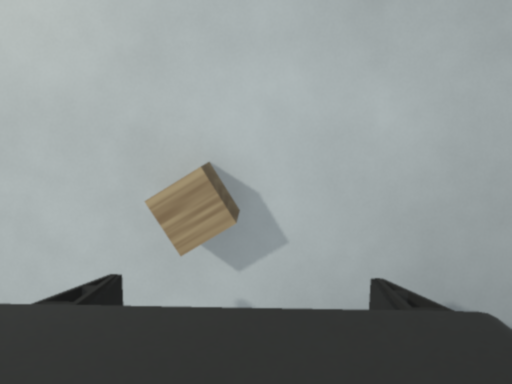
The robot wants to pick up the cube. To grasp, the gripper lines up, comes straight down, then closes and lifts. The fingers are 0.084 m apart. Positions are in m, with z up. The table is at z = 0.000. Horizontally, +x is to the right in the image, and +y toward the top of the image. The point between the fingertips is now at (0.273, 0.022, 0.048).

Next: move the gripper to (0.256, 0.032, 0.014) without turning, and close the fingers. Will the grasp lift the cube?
No.
